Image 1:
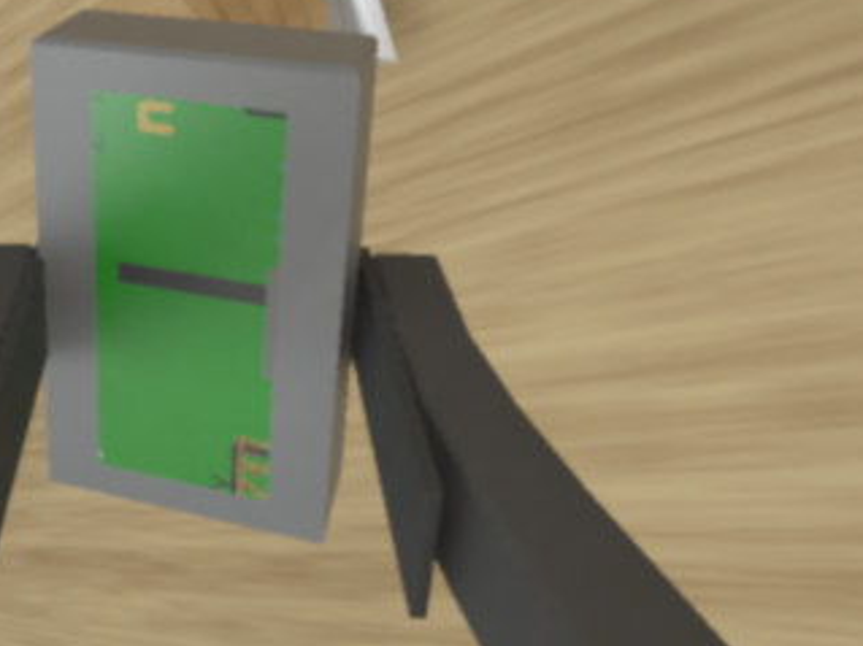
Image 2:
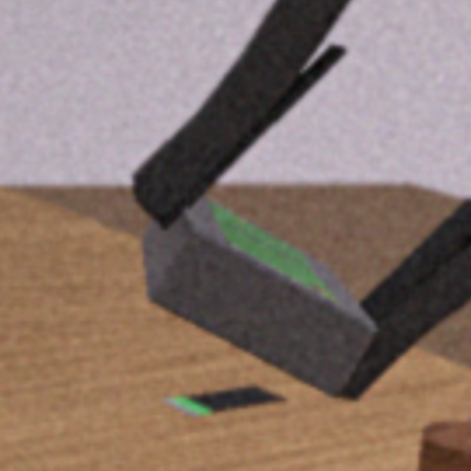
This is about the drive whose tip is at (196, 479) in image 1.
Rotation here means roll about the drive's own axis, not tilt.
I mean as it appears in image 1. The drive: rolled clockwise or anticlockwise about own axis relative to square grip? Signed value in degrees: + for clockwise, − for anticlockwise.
15.7
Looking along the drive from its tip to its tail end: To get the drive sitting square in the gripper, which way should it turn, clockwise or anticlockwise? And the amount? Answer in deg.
15.7 degrees clockwise
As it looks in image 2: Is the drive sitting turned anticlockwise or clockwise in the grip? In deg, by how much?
15.7 degrees anticlockwise
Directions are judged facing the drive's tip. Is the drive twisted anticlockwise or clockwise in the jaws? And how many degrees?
15.7 degrees anticlockwise
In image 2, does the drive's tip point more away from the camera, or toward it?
Toward
